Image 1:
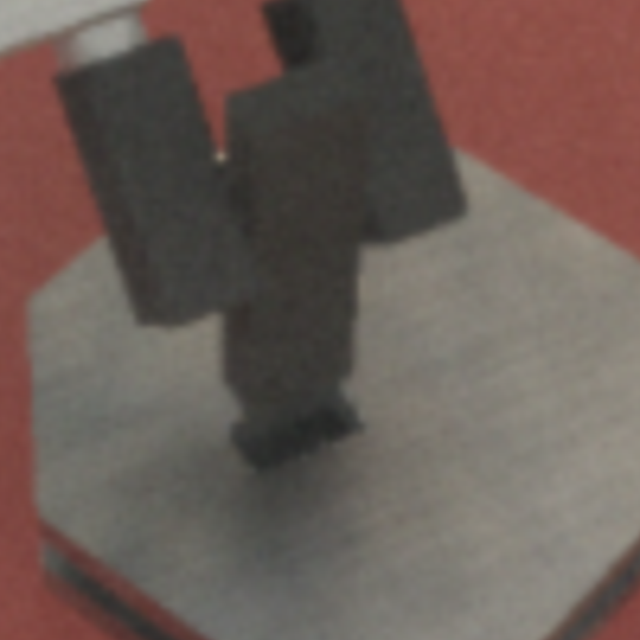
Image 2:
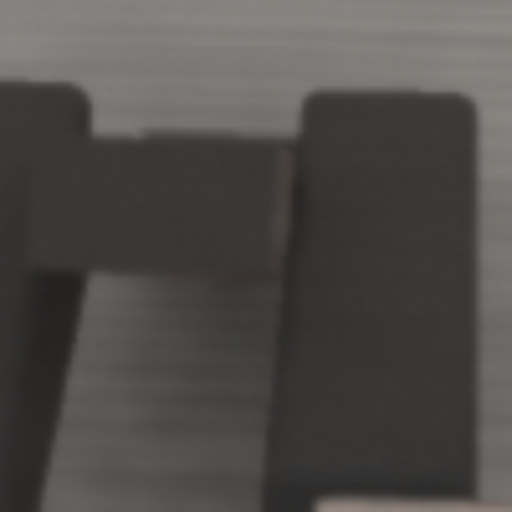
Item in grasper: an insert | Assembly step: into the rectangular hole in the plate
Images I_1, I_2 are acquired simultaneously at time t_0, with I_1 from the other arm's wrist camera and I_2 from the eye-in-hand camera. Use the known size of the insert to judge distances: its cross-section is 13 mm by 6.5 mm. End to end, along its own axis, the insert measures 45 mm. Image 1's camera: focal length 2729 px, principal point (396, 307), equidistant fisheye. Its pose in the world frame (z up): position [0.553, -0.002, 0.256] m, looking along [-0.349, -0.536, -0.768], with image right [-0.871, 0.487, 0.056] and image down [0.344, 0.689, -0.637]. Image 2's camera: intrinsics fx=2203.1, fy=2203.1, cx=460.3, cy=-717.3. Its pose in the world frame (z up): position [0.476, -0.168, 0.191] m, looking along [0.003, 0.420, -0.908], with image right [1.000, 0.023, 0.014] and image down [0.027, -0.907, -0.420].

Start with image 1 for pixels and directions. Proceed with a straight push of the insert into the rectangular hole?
Not yet. Move the insert 1.3 mm to the right and 2.5 mm toward the viewer. Then guide it straight in.
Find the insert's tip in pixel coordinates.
(286, 377)
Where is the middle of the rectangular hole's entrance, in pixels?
(296, 424)
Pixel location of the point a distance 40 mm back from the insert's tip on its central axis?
(297, 127)
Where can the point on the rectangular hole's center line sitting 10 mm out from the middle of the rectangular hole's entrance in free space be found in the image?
(298, 369)
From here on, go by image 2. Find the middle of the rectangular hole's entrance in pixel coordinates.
(234, 190)
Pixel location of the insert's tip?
(223, 228)
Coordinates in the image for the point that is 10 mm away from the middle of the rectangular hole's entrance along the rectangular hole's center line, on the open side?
(222, 183)
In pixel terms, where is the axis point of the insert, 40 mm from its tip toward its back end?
(162, 206)
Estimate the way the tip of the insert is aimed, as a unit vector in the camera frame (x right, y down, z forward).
[-0.01, 0.42, 0.91]
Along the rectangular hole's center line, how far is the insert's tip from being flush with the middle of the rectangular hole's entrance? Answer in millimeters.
5.3 mm
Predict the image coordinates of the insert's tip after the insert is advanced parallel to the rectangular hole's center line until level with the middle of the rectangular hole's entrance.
(229, 230)
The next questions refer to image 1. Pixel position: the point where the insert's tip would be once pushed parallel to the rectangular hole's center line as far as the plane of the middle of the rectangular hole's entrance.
(285, 406)
